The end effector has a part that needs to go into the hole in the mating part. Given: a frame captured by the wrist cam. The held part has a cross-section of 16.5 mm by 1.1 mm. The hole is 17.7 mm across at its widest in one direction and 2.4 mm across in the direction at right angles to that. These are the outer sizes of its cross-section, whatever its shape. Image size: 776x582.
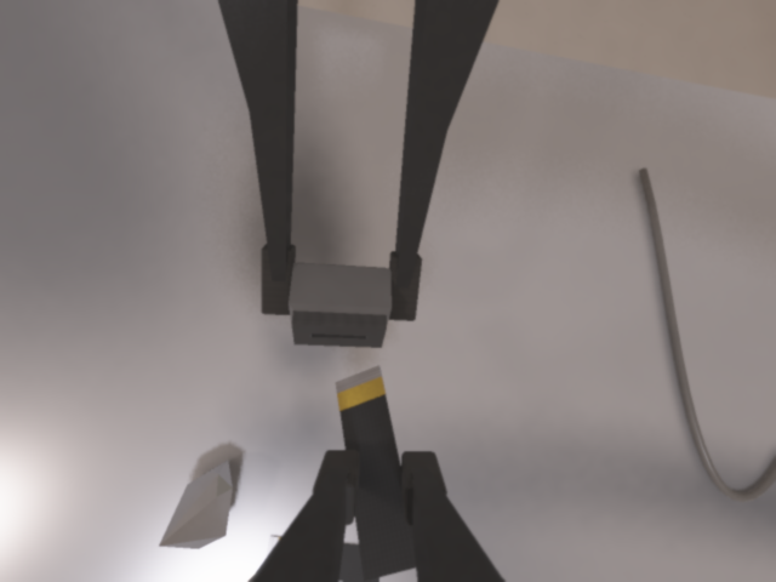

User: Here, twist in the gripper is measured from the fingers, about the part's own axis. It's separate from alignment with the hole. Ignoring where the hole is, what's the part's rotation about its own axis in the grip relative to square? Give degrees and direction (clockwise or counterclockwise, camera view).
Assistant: 26° counterclockwise
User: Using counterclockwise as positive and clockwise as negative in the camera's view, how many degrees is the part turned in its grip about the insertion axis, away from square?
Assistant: +26°
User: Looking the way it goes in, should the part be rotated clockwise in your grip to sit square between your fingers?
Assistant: Yes
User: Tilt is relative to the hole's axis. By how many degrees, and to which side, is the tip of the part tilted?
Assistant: 10° to the left
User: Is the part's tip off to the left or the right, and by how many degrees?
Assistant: The left, 10°
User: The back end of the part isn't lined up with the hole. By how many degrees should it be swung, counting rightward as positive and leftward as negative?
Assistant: -10°
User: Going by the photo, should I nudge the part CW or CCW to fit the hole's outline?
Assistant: Nudge it 32° CW.
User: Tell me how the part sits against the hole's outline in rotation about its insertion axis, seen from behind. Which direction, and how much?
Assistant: Counterclockwise, 32 degrees
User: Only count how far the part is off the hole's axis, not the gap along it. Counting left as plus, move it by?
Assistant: 6 mm
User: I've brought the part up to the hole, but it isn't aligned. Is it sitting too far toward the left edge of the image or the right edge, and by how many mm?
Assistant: The right edge, 6 mm
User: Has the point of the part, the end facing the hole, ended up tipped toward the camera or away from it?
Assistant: Away from it
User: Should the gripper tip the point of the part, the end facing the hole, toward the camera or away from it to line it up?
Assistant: Toward the camera
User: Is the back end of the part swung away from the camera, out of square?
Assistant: No
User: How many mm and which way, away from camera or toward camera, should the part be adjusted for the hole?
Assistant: 9 mm toward the camera.
